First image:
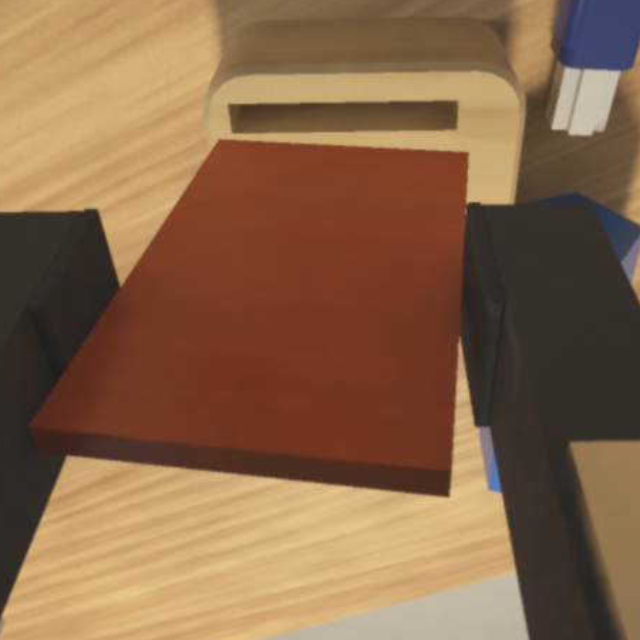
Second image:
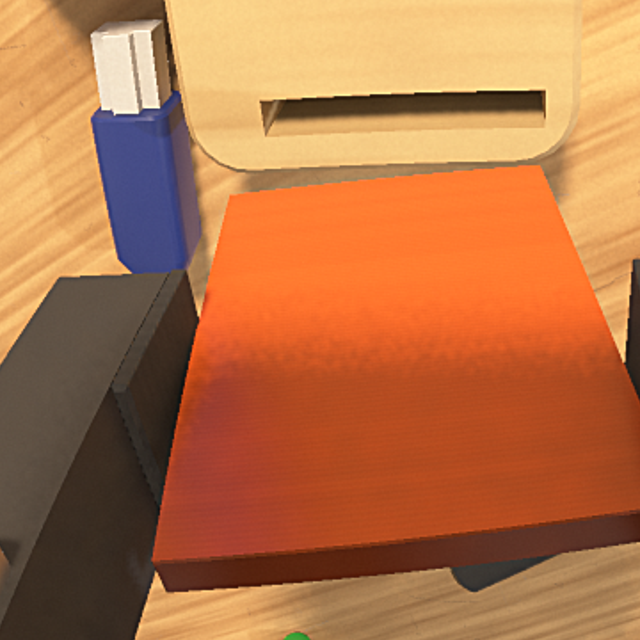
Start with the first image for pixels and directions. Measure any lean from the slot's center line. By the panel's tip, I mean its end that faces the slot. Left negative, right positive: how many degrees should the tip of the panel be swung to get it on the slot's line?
-8.3°
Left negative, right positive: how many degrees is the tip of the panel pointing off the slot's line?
8.3°
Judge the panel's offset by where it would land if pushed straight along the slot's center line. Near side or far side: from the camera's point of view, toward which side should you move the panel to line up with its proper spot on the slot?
Far side
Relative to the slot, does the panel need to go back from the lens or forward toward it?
Back from the lens, 2.8 mm.
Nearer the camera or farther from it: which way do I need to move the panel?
Farther from it.
